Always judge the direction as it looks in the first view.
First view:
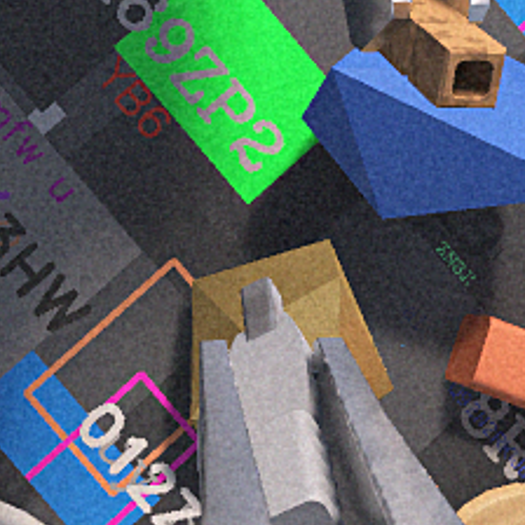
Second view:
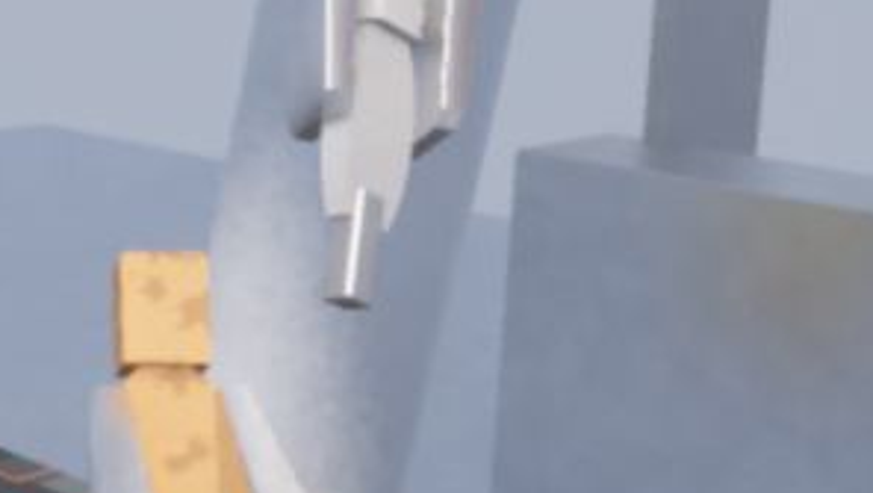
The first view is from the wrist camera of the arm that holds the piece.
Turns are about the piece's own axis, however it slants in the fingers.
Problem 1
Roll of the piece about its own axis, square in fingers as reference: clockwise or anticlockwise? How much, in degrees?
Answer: anticlockwise, 30 degrees
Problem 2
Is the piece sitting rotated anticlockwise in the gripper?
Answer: yes
